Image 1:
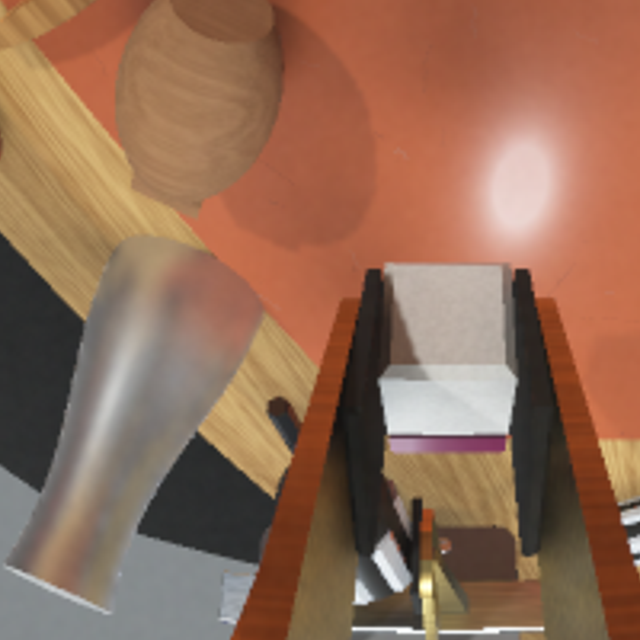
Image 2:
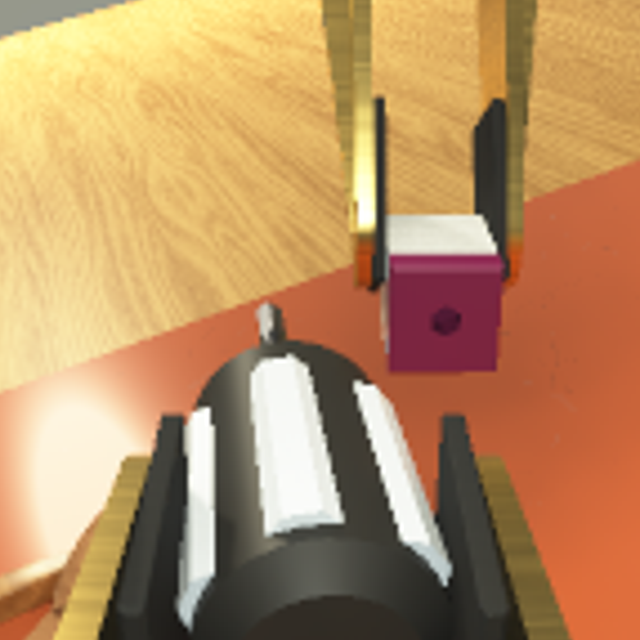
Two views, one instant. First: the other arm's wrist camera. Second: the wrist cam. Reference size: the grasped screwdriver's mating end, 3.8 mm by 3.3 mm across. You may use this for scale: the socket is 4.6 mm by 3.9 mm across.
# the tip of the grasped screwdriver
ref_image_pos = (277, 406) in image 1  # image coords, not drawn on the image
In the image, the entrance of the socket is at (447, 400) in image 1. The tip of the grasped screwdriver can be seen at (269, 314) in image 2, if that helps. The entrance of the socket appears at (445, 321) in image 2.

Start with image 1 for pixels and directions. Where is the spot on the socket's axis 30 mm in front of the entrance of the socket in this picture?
(447, 472)
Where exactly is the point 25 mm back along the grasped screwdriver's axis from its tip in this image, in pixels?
(317, 473)
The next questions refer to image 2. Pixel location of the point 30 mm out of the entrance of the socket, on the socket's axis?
(473, 426)
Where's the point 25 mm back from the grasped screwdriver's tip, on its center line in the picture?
(281, 389)
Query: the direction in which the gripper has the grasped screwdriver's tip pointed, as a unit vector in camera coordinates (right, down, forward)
[-0.08, -0.33, 0.94]
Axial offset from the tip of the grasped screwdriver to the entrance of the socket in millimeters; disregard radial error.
0 mm
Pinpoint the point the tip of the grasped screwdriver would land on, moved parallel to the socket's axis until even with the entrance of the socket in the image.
(269, 313)
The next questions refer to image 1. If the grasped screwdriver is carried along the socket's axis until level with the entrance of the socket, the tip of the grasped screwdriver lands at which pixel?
(277, 405)
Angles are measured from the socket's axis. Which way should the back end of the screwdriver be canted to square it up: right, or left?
It should be canted left.
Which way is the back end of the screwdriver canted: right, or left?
It's canted right.
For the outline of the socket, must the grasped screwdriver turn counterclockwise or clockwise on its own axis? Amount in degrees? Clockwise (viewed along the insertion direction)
Can't tell exactly from this view: probably between 9 degrees clockwise and 22 degrees counterclockwise. I'd look again from closer, or from another side.
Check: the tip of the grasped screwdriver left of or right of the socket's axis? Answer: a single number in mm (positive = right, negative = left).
-24
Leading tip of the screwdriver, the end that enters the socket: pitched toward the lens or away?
Away
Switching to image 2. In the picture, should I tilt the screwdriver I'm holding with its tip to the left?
No
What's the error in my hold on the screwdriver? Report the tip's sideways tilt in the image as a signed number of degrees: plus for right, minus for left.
-6°
